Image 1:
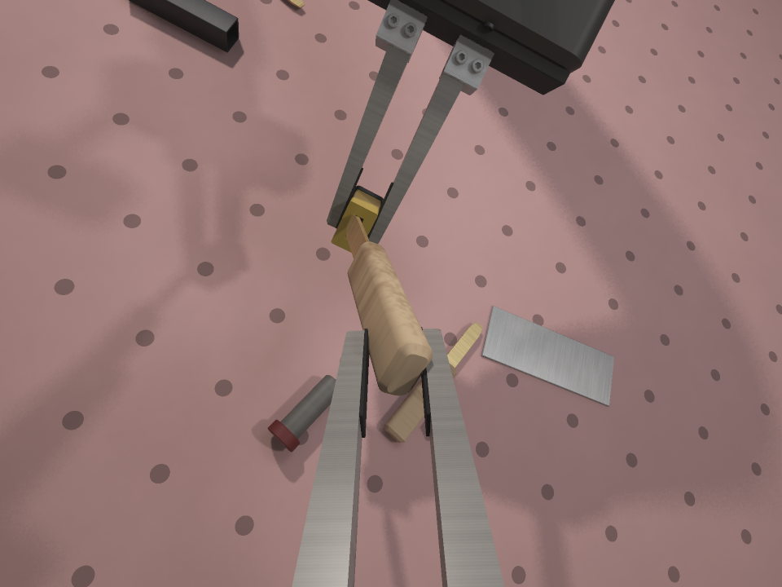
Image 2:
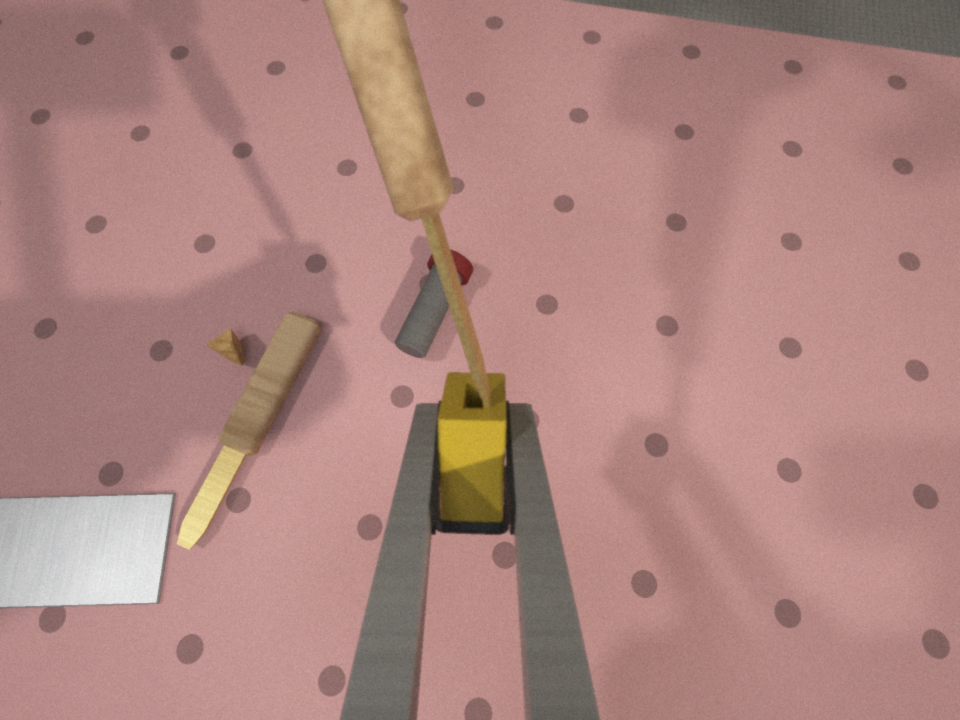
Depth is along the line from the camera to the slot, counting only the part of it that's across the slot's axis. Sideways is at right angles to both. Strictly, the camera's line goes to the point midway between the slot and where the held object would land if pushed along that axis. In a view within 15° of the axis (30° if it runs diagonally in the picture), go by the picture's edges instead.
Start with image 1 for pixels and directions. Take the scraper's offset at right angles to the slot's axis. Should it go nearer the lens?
No

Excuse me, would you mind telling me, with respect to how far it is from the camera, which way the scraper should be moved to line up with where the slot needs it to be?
Farther from the camera

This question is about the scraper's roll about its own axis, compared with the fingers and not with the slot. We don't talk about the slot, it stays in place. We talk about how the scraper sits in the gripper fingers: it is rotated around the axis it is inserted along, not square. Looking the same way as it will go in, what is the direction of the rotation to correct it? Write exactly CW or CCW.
CCW

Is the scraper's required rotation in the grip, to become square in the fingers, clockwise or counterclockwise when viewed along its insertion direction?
Counterclockwise

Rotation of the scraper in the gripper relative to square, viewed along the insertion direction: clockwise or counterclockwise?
Clockwise

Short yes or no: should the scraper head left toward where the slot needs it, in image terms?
No

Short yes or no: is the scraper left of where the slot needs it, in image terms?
Yes

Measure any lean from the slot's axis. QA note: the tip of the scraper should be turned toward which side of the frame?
Right
